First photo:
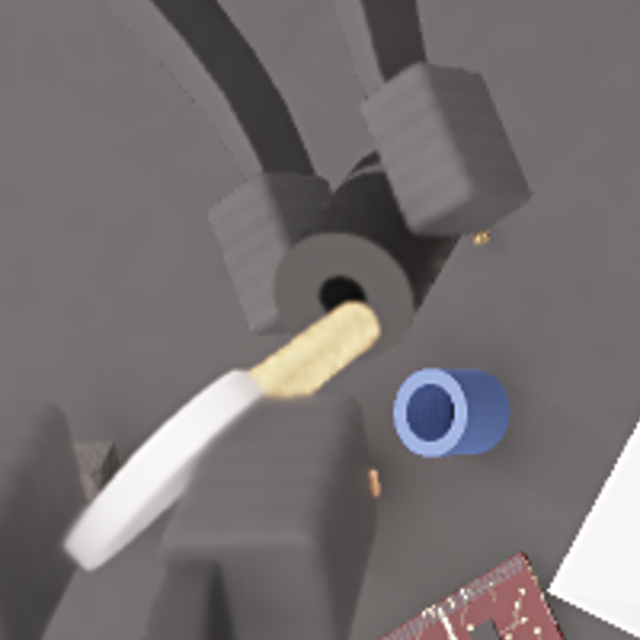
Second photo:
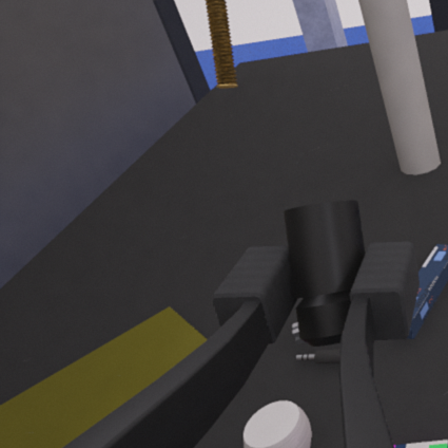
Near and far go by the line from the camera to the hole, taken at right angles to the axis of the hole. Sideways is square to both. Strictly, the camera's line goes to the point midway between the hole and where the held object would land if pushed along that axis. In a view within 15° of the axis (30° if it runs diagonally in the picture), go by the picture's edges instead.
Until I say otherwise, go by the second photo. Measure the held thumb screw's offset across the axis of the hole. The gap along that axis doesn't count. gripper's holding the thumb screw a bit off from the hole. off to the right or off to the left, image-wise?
to the left
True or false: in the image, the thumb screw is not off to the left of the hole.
False
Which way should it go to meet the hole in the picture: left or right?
Right
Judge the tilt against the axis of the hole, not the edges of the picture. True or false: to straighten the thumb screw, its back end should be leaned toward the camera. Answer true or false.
false
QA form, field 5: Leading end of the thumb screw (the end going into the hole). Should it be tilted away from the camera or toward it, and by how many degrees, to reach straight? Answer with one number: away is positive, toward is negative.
-11°
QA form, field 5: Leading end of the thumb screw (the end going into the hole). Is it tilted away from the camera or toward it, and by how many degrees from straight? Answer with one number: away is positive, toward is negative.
11°
